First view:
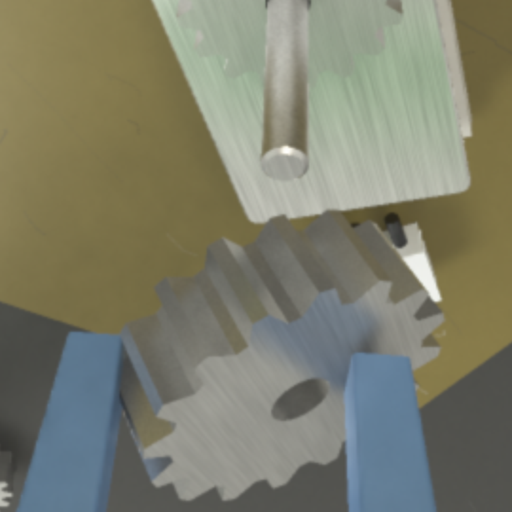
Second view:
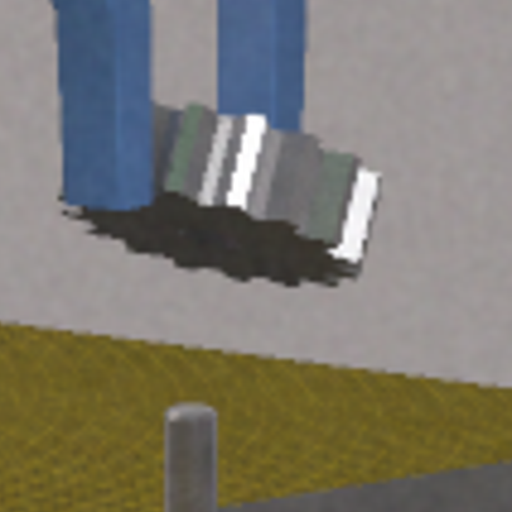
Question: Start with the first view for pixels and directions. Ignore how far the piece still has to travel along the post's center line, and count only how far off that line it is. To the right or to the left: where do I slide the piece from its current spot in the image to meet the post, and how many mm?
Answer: To the right, 3.7 mm

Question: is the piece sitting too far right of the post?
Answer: no

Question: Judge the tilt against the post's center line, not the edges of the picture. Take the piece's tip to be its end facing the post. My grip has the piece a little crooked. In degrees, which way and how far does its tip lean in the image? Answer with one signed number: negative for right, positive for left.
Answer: 28°

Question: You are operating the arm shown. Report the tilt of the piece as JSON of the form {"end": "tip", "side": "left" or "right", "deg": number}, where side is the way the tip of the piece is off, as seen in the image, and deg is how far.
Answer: {"end": "tip", "side": "left", "deg": 28}

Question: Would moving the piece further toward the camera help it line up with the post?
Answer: Yes
